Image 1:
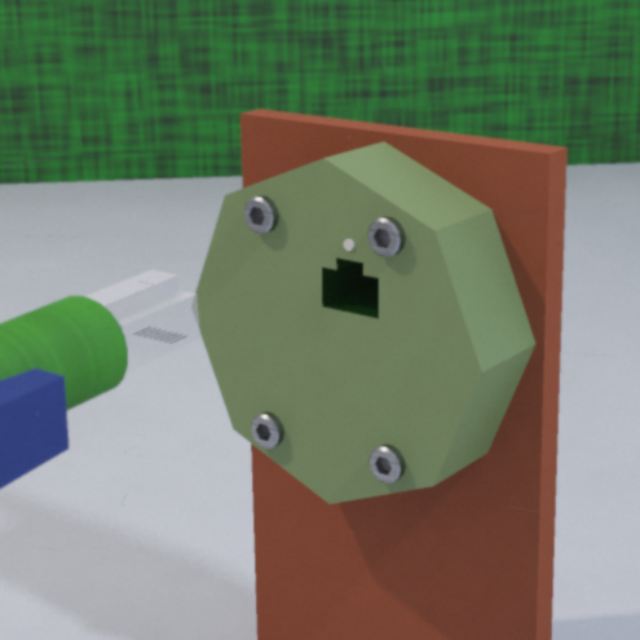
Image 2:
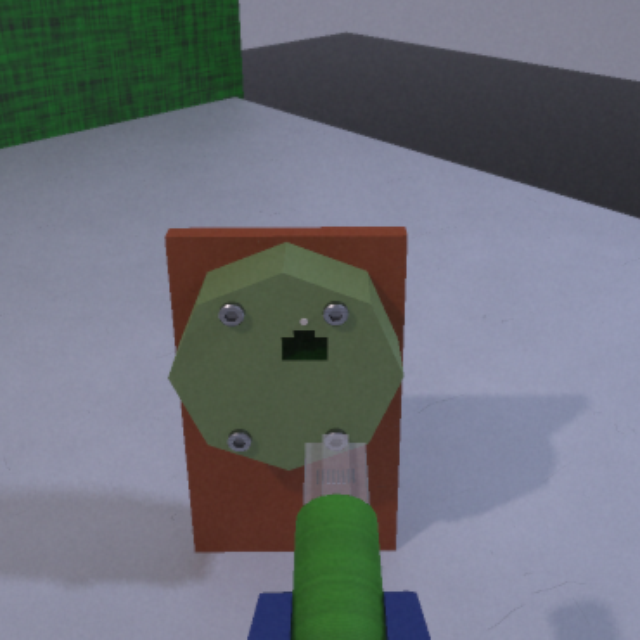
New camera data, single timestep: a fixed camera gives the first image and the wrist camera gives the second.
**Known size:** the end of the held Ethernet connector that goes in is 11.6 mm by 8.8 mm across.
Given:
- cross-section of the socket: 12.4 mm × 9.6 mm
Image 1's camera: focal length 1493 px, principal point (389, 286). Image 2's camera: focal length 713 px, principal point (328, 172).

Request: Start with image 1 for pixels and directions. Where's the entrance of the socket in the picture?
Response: (350, 292)
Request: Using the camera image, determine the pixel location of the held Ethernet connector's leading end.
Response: (169, 308)
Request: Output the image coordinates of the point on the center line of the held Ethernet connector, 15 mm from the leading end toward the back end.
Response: (92, 341)
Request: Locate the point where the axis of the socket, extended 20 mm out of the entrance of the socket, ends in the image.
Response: (277, 321)
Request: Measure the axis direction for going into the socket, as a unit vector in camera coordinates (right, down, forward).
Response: [0.58, -0.24, 0.78]
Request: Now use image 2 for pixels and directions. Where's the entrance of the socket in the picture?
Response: (304, 348)
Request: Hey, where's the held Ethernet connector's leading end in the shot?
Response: (335, 454)
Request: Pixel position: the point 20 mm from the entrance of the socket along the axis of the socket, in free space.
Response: (302, 396)
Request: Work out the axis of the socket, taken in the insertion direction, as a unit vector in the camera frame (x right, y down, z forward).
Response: [0.00, -0.35, 0.94]
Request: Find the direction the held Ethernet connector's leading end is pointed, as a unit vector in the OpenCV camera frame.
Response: [0.00, -0.40, 0.91]
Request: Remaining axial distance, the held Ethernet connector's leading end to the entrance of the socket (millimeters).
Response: 53.2 mm
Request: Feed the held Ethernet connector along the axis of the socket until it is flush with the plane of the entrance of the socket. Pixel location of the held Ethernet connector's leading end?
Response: (332, 309)
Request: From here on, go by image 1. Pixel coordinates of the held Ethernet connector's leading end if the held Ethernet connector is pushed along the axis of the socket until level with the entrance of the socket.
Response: (385, 231)
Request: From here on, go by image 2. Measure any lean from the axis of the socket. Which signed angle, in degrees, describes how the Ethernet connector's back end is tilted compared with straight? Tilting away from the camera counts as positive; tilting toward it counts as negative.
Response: +3°
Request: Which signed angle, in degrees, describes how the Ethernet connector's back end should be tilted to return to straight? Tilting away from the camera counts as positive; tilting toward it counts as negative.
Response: -3°
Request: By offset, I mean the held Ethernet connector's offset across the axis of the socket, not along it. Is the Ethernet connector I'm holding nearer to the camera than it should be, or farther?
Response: It's nearer than it should be.
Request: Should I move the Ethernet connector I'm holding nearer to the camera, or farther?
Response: I should move it farther.
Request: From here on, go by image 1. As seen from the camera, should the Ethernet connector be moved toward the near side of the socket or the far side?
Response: far
